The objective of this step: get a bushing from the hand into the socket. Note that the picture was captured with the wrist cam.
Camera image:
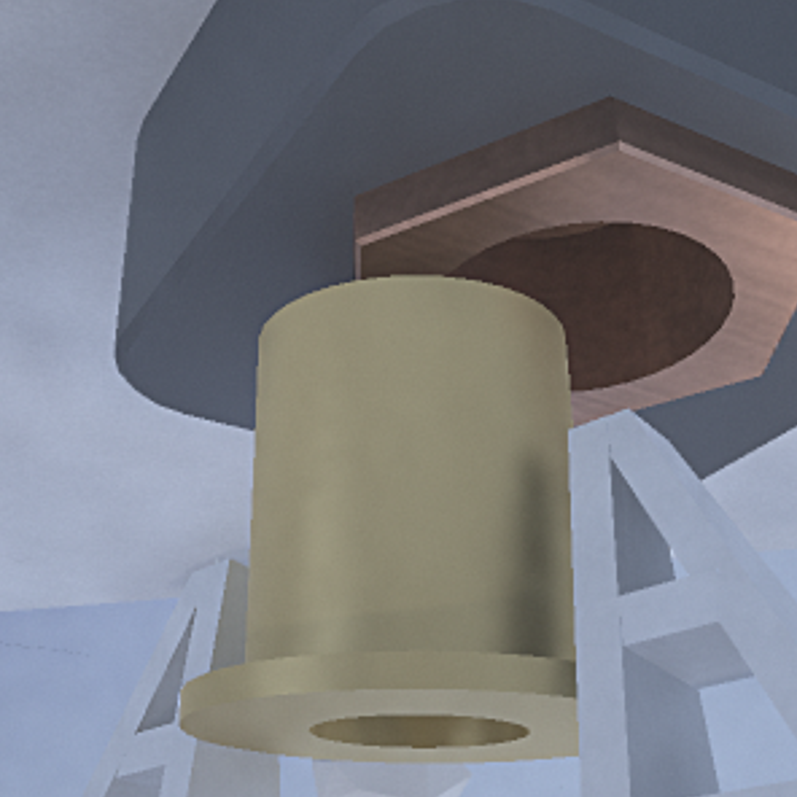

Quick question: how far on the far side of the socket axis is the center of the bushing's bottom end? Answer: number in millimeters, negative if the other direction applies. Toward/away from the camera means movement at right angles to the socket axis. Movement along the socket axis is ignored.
-5
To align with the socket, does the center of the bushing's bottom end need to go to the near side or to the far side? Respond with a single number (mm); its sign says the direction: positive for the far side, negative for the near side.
5
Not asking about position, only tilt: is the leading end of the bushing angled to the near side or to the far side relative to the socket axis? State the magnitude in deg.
7° to the near side
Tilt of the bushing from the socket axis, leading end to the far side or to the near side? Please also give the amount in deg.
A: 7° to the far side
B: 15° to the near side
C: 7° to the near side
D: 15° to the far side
C
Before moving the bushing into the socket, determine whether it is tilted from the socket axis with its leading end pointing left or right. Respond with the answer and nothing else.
Right
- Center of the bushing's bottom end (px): (410, 348)
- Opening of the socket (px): (576, 316)
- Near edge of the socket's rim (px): (575, 223)
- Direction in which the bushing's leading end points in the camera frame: [0.02, -0.88, 0.48]
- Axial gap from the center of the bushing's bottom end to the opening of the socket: 5 mm
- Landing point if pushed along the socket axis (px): (407, 297)
